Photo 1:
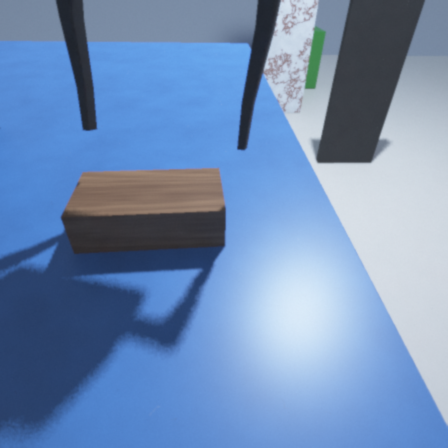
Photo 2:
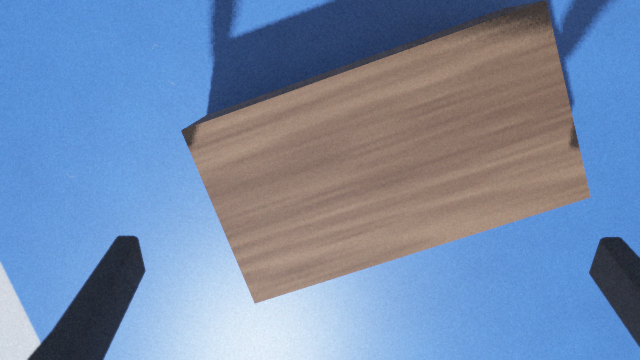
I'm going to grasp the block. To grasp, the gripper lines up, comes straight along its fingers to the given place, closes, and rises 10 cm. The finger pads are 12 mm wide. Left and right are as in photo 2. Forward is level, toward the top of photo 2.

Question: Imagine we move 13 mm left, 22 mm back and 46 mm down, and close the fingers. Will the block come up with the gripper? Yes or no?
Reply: No

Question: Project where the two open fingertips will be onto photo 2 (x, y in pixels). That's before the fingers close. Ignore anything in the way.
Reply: (157, 258) and (478, 260)

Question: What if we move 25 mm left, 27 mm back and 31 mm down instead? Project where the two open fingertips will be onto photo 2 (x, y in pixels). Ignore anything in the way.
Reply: (105, 295) and (452, 297)

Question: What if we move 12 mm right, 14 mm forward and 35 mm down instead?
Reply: (217, 166) and (581, 167)

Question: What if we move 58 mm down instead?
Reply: (198, 189) and (511, 190)

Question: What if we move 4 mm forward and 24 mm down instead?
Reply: (169, 209) and (554, 210)

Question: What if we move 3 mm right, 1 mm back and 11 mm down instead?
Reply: (169, 242) and (585, 244)

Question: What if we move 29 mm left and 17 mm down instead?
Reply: (59, 229) and (456, 231)

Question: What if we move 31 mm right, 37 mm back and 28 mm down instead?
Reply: (280, 329) and (631, 331)
